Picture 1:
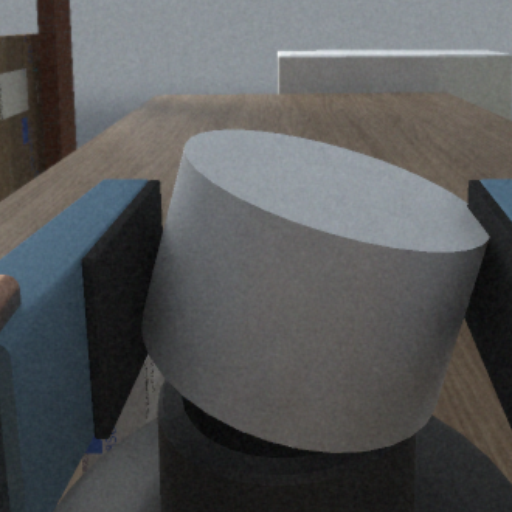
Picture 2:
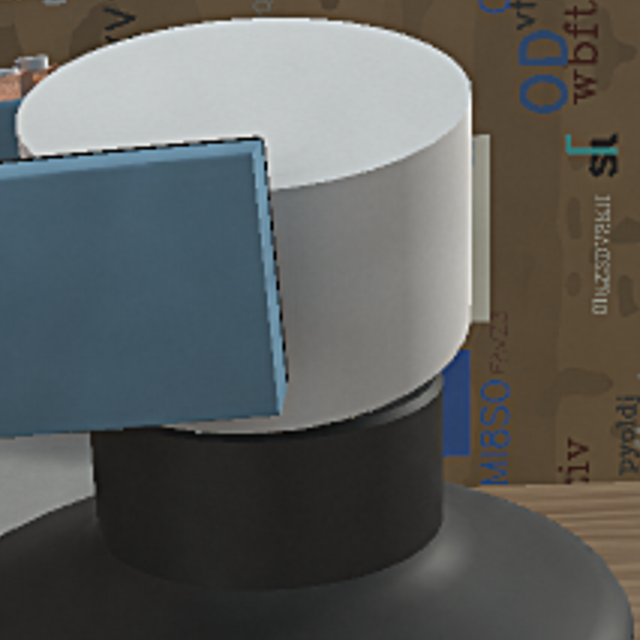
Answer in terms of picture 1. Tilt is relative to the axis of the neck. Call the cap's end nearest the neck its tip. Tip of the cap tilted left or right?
Left
